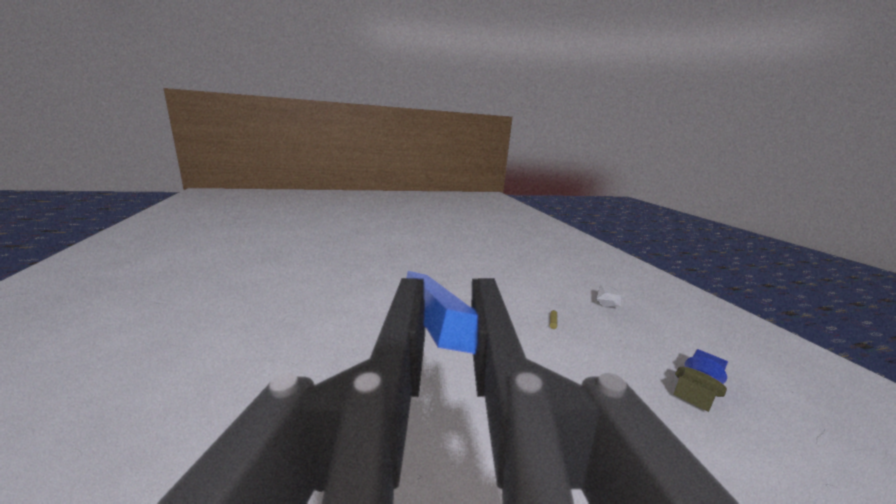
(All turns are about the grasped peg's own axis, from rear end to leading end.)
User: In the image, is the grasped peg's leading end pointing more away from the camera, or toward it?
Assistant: Away
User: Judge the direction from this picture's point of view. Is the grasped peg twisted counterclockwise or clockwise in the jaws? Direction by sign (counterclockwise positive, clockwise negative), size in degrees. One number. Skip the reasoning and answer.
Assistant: -14
